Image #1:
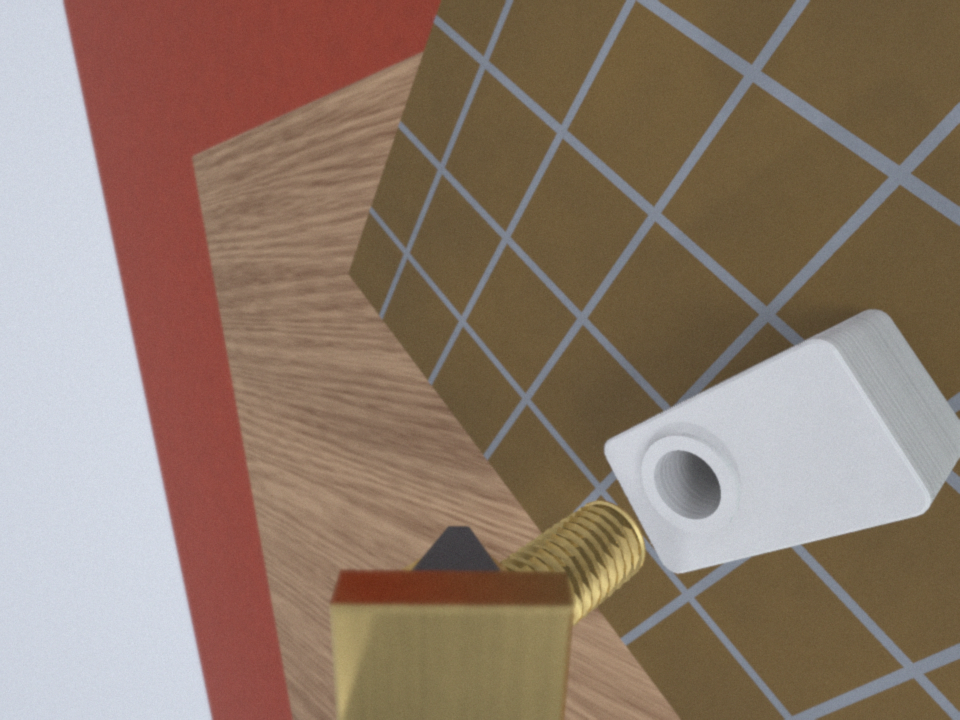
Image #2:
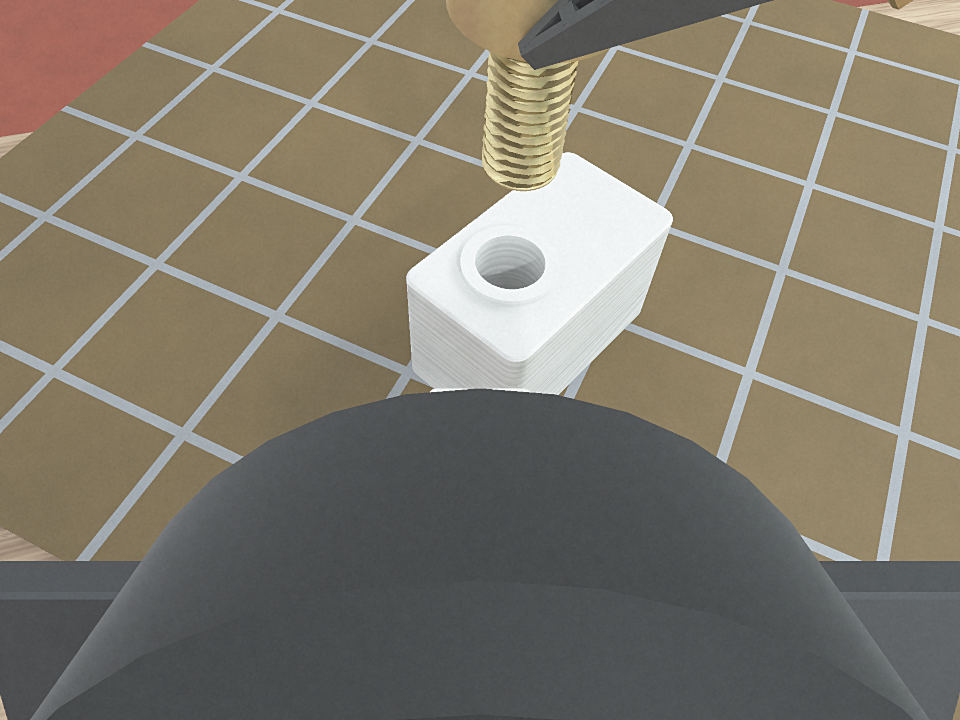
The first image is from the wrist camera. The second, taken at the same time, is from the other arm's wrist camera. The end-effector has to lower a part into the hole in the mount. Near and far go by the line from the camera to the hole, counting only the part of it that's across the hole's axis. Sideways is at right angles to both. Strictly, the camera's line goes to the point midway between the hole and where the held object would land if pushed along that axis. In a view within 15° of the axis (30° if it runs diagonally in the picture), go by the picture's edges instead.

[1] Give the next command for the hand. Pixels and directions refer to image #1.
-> It's lined up and straight, so push it straight in.
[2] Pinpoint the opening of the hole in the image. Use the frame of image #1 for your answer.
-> [686, 484]
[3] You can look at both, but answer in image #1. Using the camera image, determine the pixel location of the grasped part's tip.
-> [612, 536]
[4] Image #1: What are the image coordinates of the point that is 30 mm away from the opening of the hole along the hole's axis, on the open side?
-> [628, 525]
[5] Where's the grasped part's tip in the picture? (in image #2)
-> [520, 164]
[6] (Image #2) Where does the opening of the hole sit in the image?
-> [510, 261]
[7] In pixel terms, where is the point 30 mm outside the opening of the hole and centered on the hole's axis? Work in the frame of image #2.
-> [518, 184]
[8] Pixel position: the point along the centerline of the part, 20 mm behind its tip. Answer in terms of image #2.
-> [528, 99]
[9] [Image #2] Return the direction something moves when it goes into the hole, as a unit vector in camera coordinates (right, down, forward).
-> [-0.04, 0.56, 0.83]
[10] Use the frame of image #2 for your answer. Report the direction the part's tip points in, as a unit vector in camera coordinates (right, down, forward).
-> [-0.04, 0.52, 0.85]
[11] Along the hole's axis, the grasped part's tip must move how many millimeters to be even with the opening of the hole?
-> 36.8 mm
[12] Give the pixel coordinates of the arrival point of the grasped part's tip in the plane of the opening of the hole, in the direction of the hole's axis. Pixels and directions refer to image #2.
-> [509, 261]
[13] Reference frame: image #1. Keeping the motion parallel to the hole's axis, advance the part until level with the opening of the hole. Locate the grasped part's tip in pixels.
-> [685, 484]
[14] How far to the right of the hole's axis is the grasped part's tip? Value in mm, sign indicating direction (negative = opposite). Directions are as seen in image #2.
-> -0.1
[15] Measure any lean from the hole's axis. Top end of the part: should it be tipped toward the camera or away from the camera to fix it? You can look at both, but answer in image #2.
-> away
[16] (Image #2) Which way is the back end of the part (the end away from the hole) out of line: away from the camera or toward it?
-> Toward it
